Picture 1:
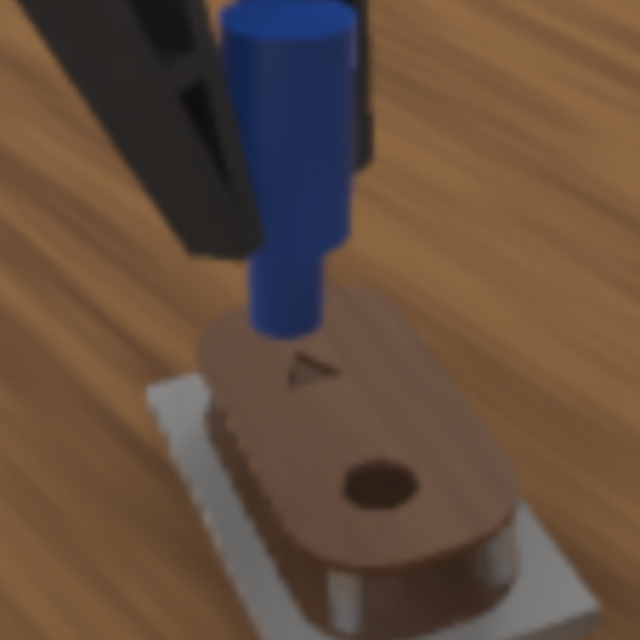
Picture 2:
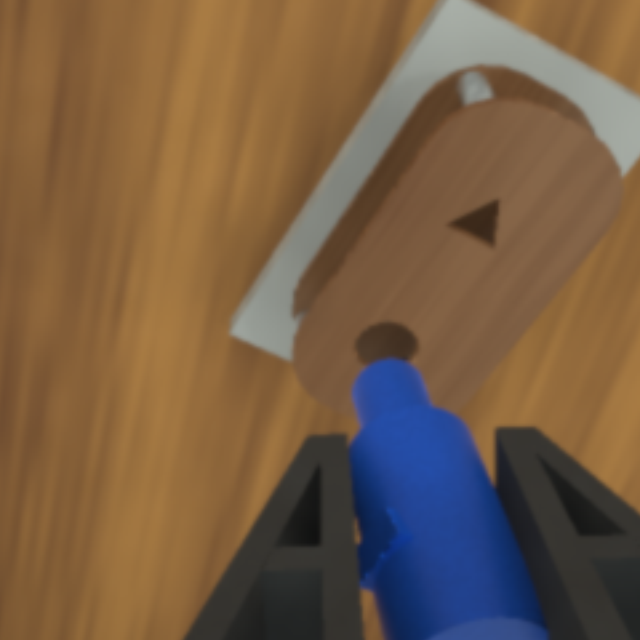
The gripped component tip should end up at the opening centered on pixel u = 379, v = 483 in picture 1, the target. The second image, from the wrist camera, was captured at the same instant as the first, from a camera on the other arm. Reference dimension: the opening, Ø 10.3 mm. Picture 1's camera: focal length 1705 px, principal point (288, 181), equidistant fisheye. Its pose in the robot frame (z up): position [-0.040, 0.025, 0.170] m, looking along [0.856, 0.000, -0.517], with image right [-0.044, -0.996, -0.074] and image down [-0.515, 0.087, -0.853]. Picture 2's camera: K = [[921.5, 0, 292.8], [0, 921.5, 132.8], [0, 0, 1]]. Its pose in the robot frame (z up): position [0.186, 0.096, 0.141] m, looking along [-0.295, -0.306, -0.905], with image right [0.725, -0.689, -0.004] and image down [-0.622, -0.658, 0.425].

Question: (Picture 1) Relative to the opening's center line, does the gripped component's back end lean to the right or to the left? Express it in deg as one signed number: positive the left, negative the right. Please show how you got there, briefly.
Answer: Tip at (286, 320)
30 mm back along its center line: (286, 104)
If it were straight, that would be at (266, 115)
The difference has a component of 20.3 px to the right
At about 8.38 px/mm, that's 20.3 / 8.38 = 2.4 mm
Its back end leans asin(2.4 / 30) = 5° that way, so its tip points to the left
Answer: -5

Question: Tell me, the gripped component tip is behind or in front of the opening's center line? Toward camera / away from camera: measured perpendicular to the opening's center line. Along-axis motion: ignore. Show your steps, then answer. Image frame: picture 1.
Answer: Picture 1: tip at (286, 320), opening at (379, 483)
Picture 2: tip at (386, 386), opening at (386, 348)
Let g be the gap along the axis, d the offset away from picture 1's camera, and s the offset to the right in picture 1
s ≈ -10.6 mm
In picture 1 it looks 21.4 mm out along the axis: 0.75 g + 0.66 d + 0.02 s = 21.4
In picture 2 it looks 4.9 mm out along the axis: 0.62 g - 0.43 d + 0.65 s = 4.9
Solving: g = 23.3 mm, d = 6.2 mm
Answer: Behind

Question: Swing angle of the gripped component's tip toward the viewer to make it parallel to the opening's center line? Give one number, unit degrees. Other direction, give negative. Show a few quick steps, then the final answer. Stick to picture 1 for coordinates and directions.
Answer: Tip at (286, 320)
30 mm back along its center line: (286, 104)
If it were straight, that would be at (266, 115)
The difference has a component of 11.5 px away from the viewer
At about 4.03 px/mm, that's 11.5 / 4.03 = 2.9 mm
Its back end leans asin(2.9 / 30) = 6° that way, so its tip points toward the viewer
Answer: -6
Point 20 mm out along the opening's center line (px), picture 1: (373, 364)
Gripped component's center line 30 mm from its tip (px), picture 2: (447, 575)
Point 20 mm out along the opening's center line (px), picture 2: (398, 437)
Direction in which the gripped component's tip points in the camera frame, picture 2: [-0.12, -0.42, 0.90]
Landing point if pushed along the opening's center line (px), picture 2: (373, 287)
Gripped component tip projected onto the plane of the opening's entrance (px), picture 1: (298, 459)

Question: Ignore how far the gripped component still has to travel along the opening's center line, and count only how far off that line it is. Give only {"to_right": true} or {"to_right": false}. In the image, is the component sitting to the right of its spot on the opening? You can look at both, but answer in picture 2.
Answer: {"to_right": false}

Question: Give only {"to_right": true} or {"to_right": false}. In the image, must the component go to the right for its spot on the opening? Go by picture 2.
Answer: {"to_right": true}
